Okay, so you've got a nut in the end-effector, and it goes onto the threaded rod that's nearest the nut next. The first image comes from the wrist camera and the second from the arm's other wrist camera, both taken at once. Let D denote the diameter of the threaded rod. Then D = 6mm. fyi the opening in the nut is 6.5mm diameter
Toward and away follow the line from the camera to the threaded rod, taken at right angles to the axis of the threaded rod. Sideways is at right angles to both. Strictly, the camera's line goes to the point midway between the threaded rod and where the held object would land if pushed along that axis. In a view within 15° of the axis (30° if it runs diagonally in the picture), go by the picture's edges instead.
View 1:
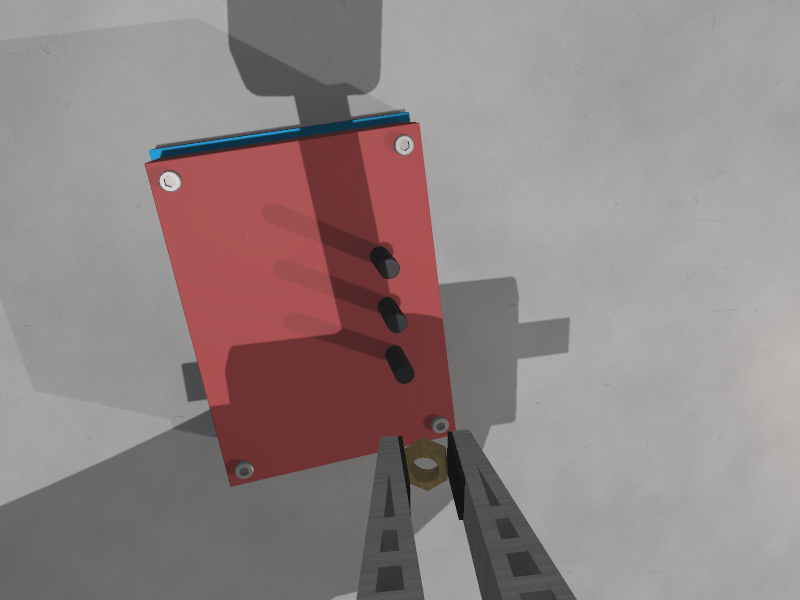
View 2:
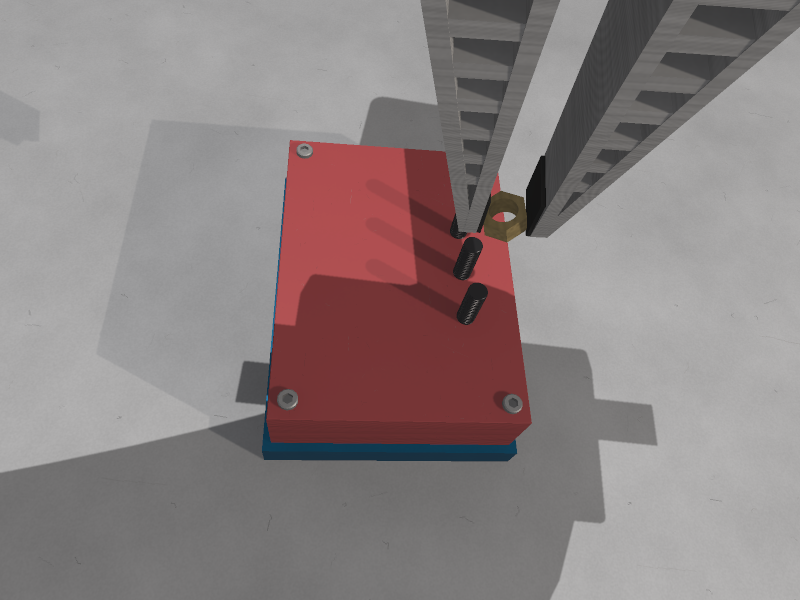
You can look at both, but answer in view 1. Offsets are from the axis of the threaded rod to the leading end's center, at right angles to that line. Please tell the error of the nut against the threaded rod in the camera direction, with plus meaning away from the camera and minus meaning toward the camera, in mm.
+2.4 mm

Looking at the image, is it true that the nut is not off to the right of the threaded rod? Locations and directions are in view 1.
Yes

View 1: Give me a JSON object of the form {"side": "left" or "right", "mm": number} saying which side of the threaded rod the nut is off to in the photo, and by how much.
{"side": "left", "mm": 4.3}

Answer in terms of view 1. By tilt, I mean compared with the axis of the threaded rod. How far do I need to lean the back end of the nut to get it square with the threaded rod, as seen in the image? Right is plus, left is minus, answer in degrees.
17°

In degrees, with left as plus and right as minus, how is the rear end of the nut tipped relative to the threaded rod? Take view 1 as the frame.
+17°
